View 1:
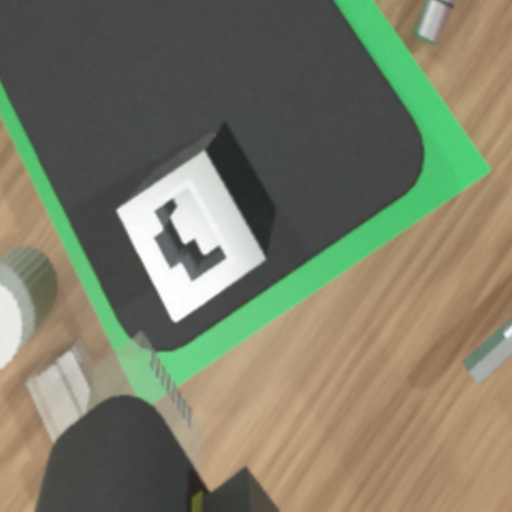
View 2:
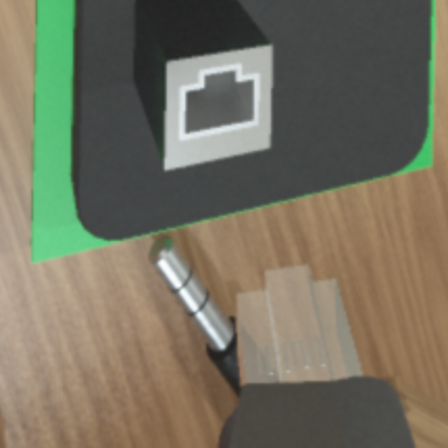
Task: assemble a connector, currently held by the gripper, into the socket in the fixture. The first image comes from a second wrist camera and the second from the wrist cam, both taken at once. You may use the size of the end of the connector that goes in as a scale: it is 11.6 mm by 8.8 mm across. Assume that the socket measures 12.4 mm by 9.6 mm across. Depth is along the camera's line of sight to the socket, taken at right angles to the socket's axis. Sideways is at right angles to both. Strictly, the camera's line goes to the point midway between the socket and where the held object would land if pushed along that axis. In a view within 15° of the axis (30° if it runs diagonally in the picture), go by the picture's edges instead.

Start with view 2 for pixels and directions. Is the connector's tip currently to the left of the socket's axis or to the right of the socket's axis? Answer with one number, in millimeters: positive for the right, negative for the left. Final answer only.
-4.2
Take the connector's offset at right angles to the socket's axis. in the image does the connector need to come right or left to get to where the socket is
right
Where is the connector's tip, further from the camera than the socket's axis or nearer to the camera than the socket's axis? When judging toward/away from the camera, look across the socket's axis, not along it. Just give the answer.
nearer
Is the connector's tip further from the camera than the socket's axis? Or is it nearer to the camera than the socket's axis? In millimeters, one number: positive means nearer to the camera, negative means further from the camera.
+2.2
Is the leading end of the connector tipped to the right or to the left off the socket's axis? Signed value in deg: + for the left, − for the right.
-11
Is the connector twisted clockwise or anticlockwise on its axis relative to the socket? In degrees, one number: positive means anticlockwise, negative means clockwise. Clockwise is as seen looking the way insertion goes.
+2
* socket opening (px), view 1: (189, 234)
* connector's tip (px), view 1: (148, 394)
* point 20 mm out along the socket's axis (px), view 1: (168, 274)
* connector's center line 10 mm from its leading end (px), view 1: (141, 460)
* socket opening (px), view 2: (220, 106)
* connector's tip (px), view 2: (286, 311)
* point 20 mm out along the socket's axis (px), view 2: (256, 174)
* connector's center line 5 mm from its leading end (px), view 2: (293, 349)
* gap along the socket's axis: 45.2 mm
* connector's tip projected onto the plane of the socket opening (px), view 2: (193, 110)
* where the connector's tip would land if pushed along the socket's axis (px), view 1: (204, 262)
